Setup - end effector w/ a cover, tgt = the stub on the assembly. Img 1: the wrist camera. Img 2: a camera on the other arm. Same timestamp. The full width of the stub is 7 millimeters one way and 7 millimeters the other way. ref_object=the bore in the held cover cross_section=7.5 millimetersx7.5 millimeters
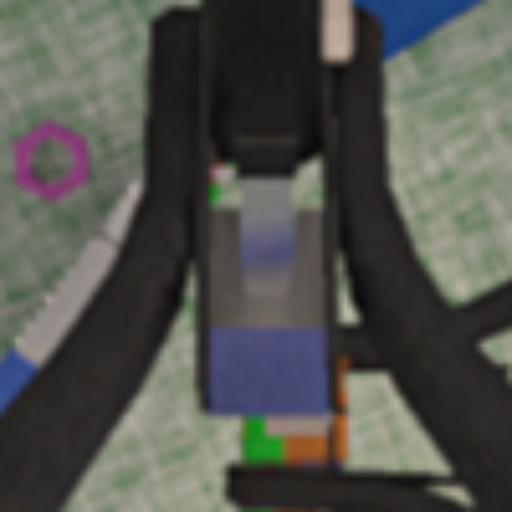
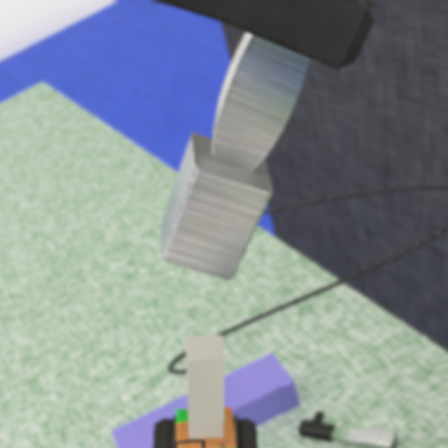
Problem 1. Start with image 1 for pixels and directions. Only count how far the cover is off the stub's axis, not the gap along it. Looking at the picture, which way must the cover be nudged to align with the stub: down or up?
Up
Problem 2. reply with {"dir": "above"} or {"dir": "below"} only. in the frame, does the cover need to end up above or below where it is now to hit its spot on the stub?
{"dir": "above"}
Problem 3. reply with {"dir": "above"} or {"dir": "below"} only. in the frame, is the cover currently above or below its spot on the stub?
{"dir": "below"}
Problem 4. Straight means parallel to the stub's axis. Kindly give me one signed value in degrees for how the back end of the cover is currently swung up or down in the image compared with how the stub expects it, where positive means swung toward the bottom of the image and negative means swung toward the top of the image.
-21°
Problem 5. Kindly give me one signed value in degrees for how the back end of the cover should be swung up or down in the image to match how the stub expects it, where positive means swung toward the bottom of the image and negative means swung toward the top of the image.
+21°
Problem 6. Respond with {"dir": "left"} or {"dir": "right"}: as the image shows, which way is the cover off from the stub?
{"dir": "left"}
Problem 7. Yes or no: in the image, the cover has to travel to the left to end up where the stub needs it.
No
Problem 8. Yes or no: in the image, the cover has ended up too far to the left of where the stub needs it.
Yes
